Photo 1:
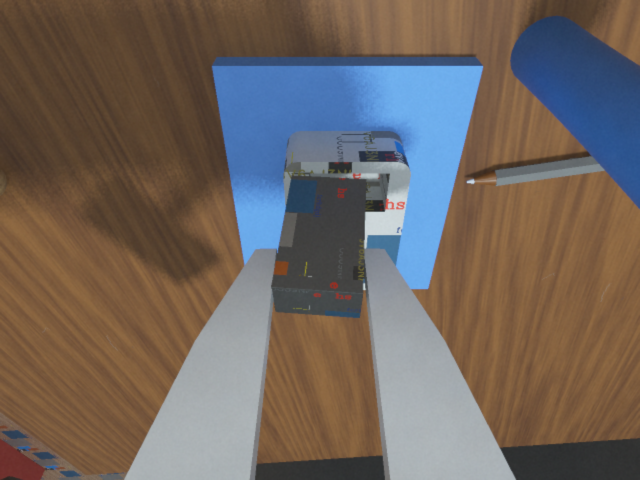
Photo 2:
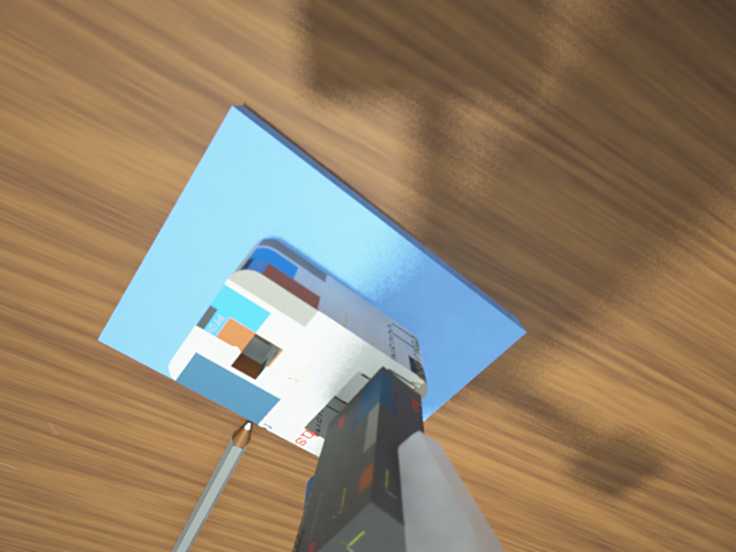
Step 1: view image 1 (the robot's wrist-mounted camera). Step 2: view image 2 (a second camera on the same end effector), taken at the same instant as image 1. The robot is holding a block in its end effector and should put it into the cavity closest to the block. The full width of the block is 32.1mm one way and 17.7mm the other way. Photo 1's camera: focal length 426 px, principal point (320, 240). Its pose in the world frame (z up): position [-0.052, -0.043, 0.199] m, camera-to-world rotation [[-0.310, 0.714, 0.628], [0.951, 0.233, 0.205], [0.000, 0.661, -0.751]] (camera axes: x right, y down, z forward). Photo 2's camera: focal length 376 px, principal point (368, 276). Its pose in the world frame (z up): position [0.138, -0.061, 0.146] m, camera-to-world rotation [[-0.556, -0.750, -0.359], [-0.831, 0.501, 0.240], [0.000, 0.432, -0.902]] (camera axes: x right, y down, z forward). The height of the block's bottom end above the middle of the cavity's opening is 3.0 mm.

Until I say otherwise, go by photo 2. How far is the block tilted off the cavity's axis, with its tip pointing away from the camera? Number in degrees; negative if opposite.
+10.0

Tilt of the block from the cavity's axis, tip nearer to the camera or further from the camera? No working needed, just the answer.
Further

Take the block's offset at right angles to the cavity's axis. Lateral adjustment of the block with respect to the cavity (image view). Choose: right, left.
Left

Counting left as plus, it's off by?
-8 mm

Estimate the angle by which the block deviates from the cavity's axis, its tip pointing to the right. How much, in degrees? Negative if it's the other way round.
+5.0

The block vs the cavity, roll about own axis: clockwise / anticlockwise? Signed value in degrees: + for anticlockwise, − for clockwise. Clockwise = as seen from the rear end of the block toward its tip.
0.0

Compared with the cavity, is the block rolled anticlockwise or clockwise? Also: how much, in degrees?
0.0 deg

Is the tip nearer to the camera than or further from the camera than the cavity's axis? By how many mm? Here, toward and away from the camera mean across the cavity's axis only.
5 mm nearer

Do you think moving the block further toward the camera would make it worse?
Yes

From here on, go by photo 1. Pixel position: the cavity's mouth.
(348, 193)

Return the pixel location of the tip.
(328, 191)

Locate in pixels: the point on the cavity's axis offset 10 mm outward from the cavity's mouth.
(349, 206)

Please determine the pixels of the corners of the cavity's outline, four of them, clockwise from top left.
(309, 173), (389, 173), (385, 211), (309, 211)

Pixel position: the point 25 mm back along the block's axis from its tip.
(324, 234)

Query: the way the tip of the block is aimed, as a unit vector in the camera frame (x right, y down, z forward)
[0.09, -0.78, 0.62]

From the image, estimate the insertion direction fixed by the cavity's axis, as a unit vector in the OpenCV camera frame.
[0.00, -0.66, 0.75]

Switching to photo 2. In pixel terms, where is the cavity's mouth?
(352, 413)

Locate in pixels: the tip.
(373, 409)

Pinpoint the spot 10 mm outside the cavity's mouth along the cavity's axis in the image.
(351, 435)

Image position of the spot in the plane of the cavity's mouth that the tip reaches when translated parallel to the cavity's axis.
(373, 403)

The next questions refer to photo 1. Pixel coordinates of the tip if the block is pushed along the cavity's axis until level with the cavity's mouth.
(328, 187)
